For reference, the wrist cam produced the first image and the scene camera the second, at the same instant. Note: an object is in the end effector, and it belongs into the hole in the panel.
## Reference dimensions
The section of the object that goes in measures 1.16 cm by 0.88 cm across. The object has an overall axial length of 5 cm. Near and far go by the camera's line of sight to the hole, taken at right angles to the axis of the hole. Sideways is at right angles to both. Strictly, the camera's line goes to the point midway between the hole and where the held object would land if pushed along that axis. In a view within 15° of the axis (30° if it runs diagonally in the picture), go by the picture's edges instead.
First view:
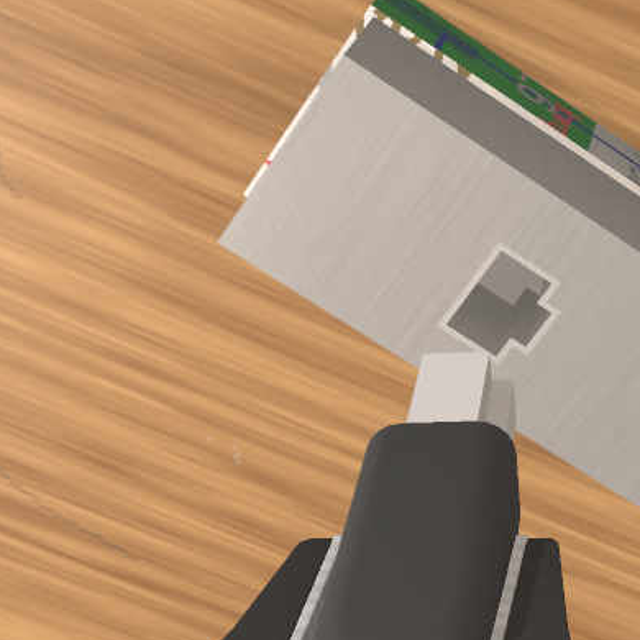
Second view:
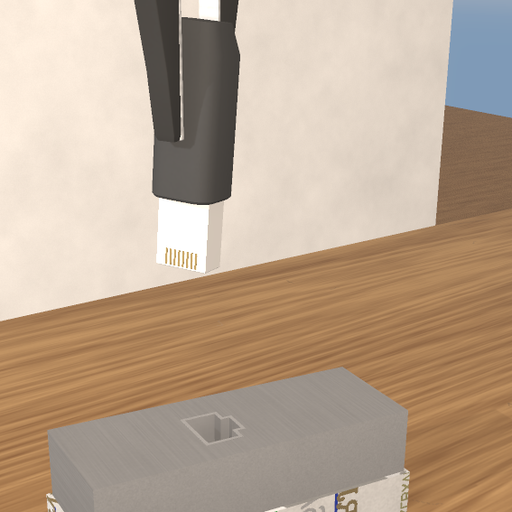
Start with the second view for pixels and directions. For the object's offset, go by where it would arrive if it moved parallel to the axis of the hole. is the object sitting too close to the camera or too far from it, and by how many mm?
too far from the camera, 4.6 mm
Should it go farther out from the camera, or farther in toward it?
Farther in toward the camera, 4.6 mm.
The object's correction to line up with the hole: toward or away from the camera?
Toward
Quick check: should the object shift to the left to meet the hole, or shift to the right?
It should shift to the right.
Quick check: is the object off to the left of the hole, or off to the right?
It's off to the left.
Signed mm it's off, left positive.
4.5 mm
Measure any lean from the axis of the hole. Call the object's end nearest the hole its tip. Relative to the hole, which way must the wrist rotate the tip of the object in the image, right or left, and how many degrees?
Right, 4 degrees
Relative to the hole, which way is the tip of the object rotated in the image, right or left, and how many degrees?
Left, 4 degrees
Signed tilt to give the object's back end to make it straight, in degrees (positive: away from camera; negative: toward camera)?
-2°
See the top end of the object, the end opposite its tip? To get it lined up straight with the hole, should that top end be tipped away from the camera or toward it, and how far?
Toward the camera, 2 degrees.
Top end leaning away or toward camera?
away
